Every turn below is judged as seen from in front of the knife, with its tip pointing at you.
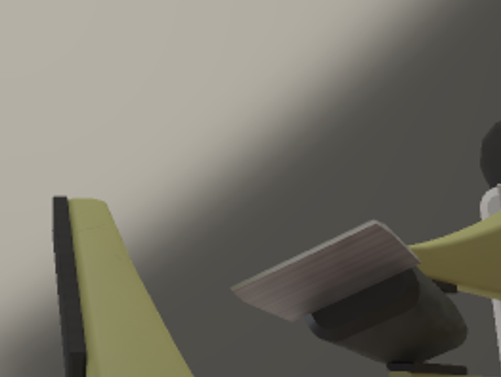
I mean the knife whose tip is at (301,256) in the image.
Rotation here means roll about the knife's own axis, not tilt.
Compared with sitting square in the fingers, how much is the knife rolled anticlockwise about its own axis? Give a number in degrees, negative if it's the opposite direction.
+25

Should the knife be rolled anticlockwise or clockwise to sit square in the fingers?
Clockwise
